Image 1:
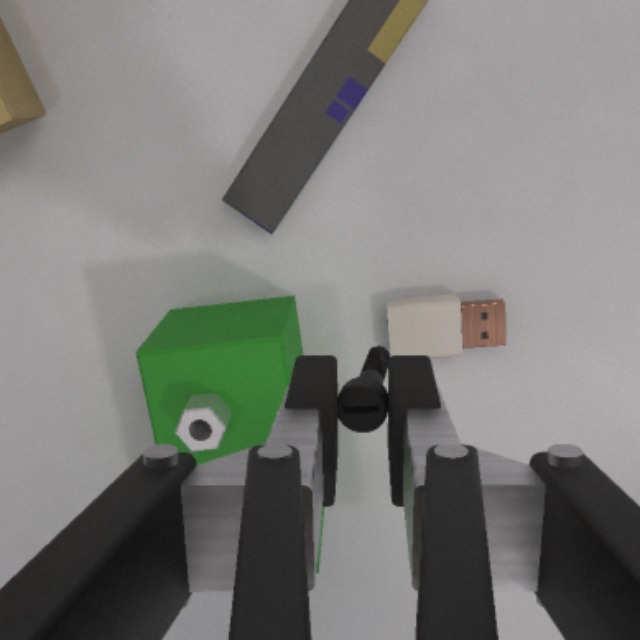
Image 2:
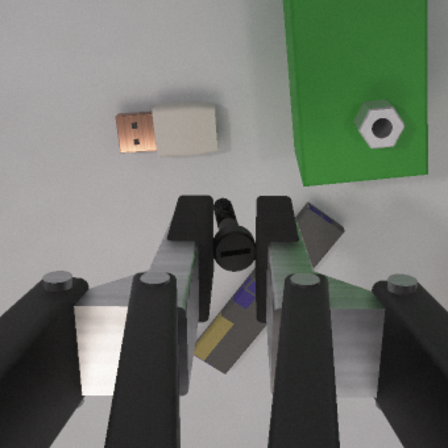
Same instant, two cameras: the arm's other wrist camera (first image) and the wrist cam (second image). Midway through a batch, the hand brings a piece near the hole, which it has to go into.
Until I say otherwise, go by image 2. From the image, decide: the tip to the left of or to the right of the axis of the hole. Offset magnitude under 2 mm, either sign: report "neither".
left

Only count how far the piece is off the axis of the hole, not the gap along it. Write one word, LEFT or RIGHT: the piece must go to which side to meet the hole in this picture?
RIGHT

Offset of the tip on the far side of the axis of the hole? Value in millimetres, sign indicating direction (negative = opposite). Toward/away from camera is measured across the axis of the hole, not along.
7
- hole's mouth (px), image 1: (200, 430)
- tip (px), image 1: (379, 356)
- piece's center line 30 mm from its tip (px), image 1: (362, 407)
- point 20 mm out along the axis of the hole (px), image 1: (183, 467)
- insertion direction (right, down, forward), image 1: [0.00, -0.35, 0.94]
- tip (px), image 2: (222, 206)
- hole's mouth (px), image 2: (382, 128)
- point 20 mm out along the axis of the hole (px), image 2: (397, 147)
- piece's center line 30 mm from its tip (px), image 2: (235, 250)
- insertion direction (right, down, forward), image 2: [0.00, -0.39, 0.92]
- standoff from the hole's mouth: 6 mm
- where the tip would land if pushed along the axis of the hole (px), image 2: (223, 199)
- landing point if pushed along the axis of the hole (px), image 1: (378, 348)

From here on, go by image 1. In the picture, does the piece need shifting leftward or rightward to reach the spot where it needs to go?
It needs shifting leftward.

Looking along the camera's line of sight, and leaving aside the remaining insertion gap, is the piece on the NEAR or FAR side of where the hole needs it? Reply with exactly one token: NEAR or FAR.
NEAR

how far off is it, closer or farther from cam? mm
closer, 29 mm
